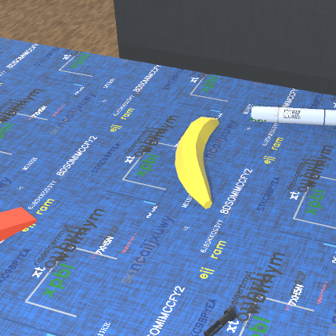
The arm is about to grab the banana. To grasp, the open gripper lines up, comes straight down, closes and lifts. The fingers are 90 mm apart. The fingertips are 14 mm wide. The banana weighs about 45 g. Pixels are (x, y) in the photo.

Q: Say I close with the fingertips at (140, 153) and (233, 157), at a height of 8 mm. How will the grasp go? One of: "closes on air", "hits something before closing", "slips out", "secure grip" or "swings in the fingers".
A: secure grip
